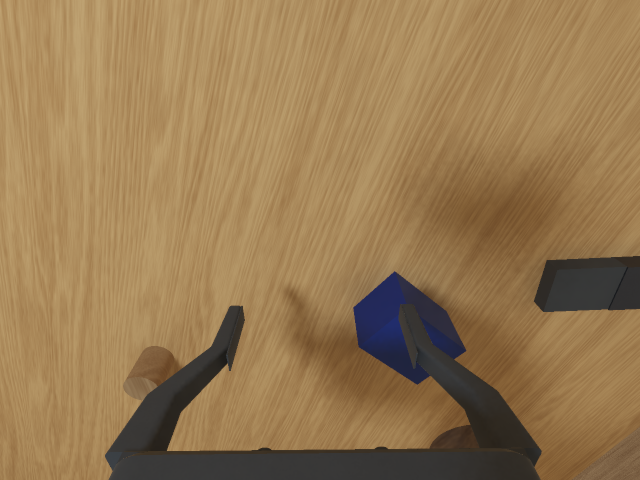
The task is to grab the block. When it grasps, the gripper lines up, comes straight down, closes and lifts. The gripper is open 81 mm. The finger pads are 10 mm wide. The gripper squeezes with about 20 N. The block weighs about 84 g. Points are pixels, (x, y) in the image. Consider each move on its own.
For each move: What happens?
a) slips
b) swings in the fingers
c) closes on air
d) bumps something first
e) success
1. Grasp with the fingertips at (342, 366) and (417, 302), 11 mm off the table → d
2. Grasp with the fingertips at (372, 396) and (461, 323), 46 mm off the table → c
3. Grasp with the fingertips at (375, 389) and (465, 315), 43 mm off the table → c
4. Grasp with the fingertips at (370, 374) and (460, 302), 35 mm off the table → e
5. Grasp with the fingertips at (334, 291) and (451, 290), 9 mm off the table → a
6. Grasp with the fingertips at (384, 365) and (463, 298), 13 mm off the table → e
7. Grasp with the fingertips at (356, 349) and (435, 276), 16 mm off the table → e
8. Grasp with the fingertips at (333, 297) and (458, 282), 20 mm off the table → a
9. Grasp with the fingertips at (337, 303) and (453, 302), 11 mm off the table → a
